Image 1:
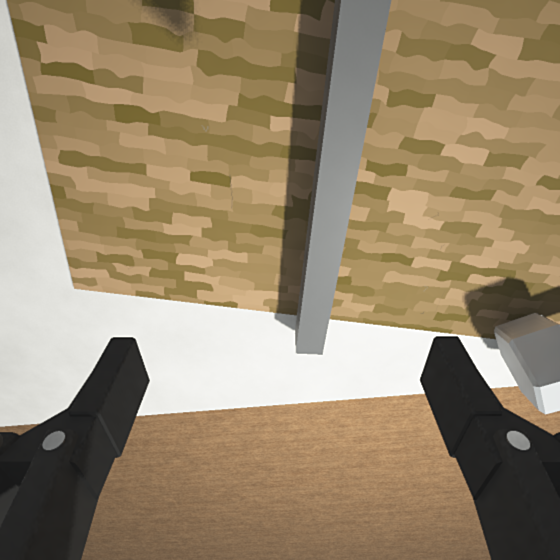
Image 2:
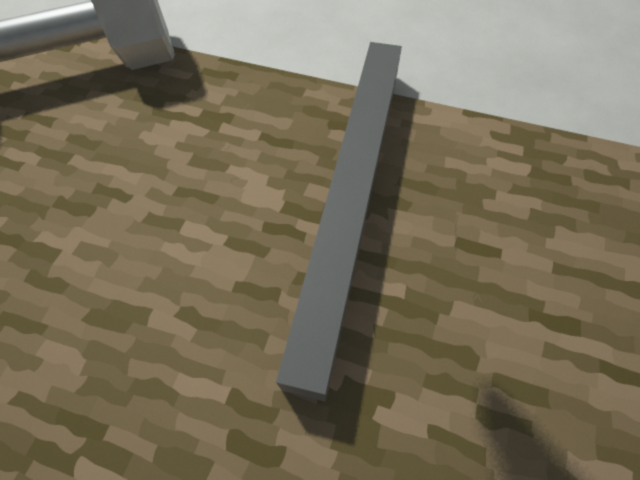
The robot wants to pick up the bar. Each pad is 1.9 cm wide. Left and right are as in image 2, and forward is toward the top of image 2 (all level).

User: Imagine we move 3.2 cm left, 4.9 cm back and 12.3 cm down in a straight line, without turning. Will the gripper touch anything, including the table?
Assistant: No
